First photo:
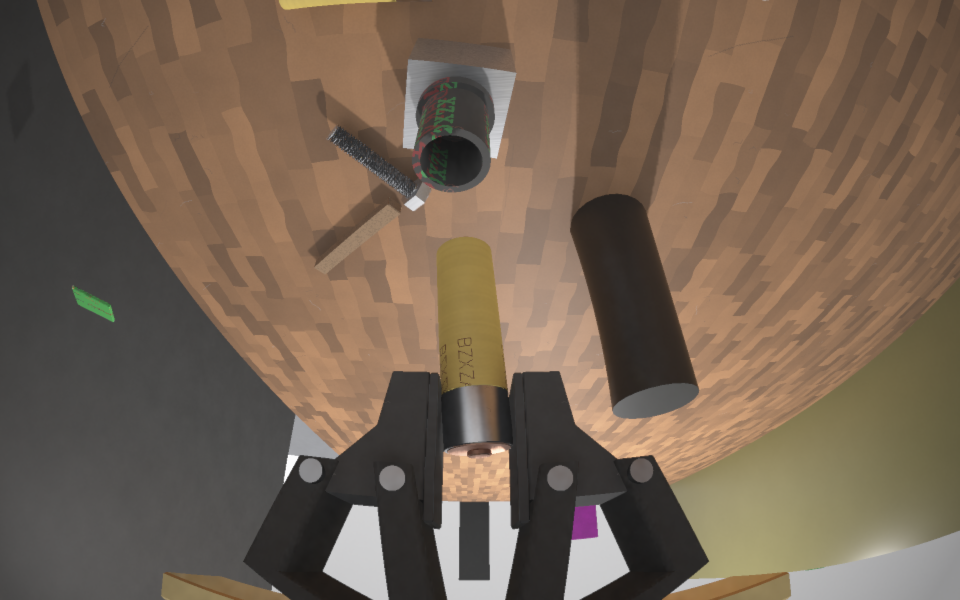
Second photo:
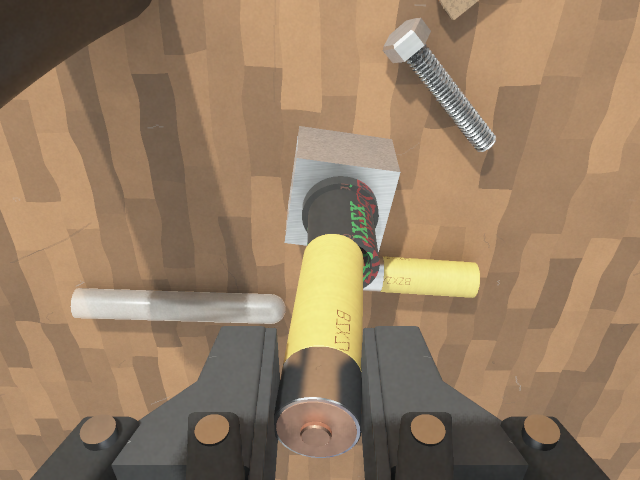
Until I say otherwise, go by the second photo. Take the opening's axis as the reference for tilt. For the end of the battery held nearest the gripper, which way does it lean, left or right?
left
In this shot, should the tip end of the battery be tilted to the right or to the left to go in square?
It should be tilted to the left.
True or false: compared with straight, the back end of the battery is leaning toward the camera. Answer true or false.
true
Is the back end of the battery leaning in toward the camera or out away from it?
toward
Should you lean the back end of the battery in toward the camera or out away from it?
away
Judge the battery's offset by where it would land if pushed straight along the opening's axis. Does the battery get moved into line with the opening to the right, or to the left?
right
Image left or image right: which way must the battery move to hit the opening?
Image right
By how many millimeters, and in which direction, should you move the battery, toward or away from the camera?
17 mm away from the camera
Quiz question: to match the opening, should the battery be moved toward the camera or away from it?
Away from it
